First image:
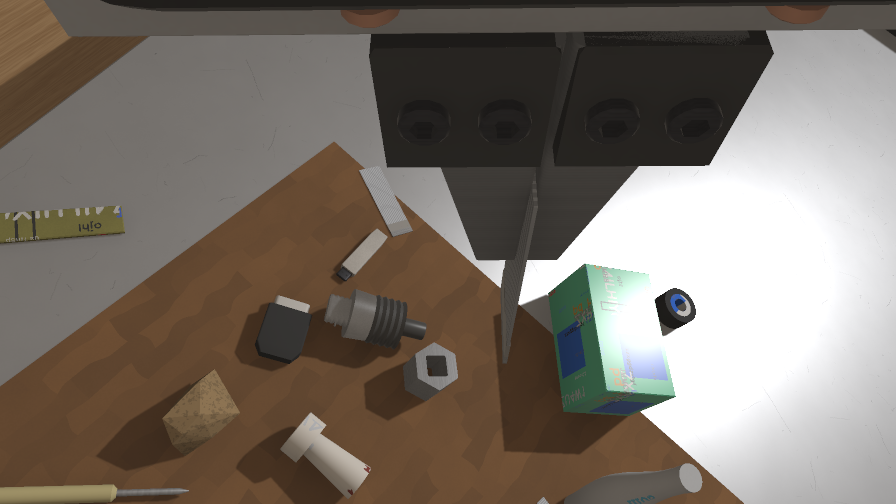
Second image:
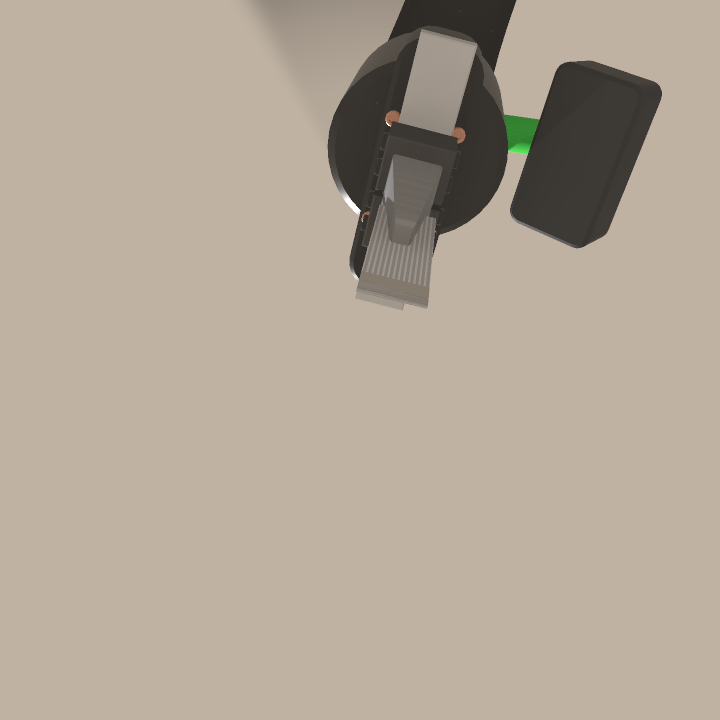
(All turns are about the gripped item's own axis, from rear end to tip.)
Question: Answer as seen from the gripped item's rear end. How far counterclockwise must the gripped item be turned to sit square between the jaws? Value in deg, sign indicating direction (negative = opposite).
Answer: 1
